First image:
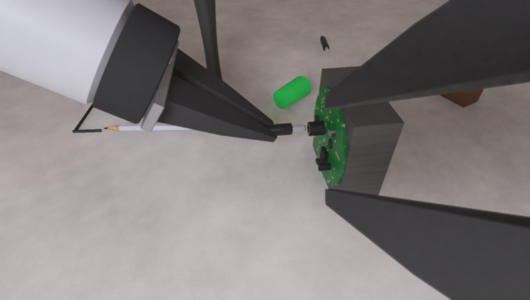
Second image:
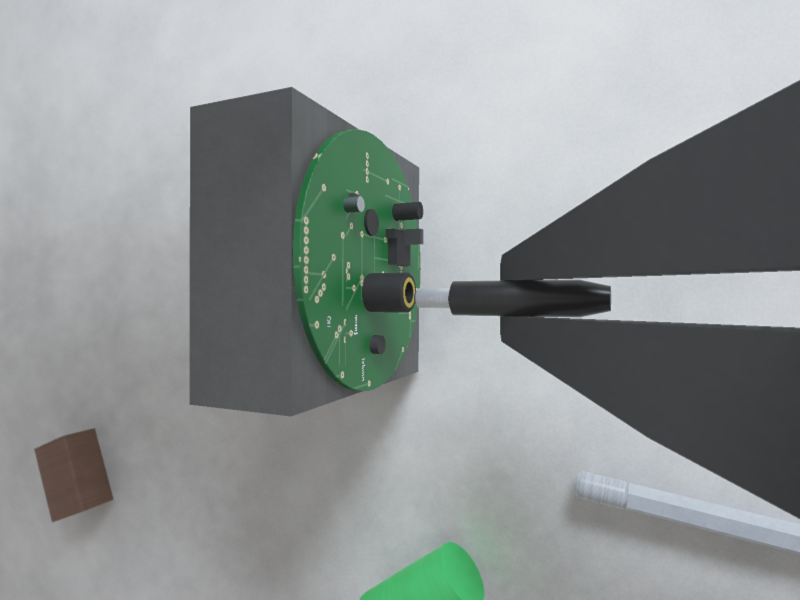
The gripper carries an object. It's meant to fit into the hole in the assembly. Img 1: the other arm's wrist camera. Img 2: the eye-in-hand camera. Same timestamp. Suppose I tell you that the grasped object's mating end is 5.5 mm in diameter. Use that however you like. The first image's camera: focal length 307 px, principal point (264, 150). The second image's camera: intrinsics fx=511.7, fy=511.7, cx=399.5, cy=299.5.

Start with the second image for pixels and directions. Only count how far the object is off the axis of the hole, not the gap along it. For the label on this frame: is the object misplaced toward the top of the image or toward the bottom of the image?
Bottom
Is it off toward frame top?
No
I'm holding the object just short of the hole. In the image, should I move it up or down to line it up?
up
